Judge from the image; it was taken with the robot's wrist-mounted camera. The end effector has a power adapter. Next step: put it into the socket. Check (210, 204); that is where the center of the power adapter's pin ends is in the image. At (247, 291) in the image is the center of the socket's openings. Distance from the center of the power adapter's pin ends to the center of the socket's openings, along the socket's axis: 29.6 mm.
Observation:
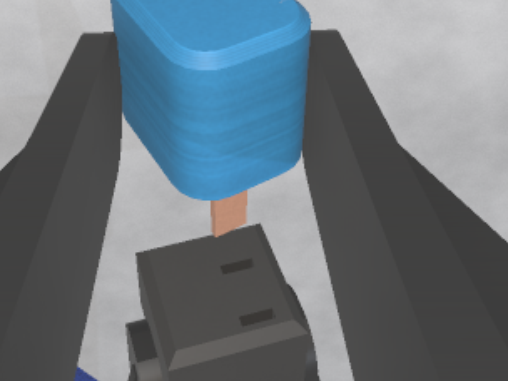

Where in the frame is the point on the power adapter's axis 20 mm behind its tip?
(209, 123)
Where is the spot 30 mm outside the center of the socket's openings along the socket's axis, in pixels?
(249, 190)
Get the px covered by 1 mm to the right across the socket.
4.9
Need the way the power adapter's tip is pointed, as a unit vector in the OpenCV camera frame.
[0.03, 0.81, 0.59]
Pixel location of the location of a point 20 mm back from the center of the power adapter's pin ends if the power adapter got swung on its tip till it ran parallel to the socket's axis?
(209, 124)
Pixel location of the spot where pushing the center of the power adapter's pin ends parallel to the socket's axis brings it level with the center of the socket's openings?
(212, 303)
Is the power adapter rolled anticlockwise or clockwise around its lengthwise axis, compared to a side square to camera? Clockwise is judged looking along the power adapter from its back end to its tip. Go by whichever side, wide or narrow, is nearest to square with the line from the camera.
Anticlockwise
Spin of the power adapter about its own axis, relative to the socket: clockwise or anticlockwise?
Anticlockwise
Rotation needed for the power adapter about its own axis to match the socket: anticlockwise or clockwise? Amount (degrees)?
13° clockwise
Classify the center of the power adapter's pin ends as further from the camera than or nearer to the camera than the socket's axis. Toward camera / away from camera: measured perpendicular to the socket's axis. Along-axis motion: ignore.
Nearer
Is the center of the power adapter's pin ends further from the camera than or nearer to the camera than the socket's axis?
Nearer
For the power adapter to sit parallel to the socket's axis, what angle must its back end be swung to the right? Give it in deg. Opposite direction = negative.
0
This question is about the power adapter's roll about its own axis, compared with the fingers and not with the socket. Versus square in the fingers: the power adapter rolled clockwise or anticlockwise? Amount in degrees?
29° anticlockwise
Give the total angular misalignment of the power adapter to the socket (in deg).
0
